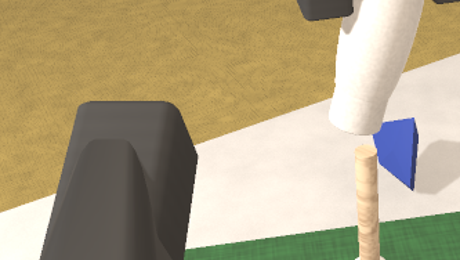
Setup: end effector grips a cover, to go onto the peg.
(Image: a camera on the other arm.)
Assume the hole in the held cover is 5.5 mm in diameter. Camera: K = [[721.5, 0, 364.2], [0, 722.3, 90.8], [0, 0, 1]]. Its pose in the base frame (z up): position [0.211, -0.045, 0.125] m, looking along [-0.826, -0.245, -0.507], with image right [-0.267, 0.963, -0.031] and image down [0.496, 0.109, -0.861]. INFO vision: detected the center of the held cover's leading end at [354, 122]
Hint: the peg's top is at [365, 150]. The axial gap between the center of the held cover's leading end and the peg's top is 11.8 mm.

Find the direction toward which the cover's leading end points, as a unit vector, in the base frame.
[0.16, -0.22, -0.96]

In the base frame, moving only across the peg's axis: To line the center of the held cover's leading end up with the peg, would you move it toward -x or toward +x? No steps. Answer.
-x

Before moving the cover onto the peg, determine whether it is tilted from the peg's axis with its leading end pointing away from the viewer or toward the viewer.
toward

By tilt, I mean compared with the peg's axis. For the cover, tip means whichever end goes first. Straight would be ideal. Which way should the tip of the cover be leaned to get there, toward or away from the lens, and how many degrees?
Away from the lens, 5°

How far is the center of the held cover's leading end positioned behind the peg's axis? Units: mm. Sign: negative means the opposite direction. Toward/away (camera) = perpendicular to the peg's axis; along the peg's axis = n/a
-5.6

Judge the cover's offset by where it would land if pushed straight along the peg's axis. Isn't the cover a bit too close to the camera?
Yes

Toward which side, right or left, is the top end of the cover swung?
right

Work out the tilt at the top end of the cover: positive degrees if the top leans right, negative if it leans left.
+15°

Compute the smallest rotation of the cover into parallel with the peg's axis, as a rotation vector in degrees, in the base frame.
[13, 9, 0]

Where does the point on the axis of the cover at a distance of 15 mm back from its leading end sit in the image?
[370, 61]

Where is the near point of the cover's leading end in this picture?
[355, 135]

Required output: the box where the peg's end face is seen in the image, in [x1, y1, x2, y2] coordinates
[354, 144, 376, 157]

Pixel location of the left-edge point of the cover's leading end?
[328, 117]

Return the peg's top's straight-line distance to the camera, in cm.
17.1 cm

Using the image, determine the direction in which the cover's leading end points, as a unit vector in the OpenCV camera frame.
[-0.23, 0.88, 0.41]

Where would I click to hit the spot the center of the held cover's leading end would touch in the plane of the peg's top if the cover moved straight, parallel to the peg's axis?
[356, 165]

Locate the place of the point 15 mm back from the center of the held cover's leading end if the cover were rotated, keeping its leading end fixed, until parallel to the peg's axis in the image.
[351, 62]

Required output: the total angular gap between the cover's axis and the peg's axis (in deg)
16
